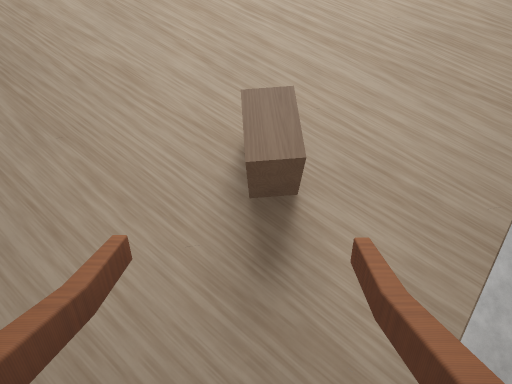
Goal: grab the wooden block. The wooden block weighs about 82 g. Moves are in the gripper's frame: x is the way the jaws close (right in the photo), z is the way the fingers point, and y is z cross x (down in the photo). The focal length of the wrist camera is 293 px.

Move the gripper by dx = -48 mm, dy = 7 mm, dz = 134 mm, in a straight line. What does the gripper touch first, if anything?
The wooden block

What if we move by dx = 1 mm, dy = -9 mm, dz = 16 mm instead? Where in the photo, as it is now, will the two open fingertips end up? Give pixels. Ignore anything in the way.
(144, 209) and (346, 211)

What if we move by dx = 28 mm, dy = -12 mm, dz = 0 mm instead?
(197, 222) and (433, 224)
